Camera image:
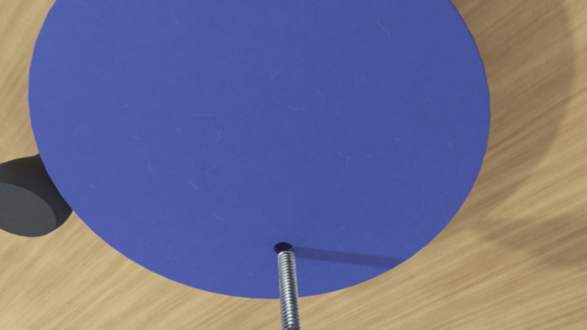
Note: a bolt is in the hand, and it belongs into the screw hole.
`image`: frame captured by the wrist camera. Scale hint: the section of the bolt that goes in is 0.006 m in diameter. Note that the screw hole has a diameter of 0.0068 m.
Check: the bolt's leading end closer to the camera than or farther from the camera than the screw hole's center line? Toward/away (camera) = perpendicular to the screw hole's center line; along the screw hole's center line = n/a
Farther
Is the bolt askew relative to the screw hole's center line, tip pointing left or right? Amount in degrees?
Left, 4°
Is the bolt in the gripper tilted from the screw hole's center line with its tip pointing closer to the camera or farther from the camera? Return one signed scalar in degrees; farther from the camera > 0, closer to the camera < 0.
-3
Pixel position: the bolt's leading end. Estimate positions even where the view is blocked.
(286,255)
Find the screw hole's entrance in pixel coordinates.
(283,248)
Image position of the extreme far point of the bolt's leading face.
(286,260)
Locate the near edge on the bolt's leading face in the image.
(286,250)
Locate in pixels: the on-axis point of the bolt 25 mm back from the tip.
(291,325)
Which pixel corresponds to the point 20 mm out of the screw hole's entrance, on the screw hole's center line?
(282,299)
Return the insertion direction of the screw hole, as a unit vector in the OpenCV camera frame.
[0.00, -0.59, 0.81]
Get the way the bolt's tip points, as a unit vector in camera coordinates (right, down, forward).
[-0.07, -0.64, 0.77]
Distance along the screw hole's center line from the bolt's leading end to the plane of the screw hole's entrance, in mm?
1.9 mm
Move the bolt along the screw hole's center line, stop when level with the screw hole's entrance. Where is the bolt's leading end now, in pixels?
(286,251)
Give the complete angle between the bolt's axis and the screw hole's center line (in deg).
5°
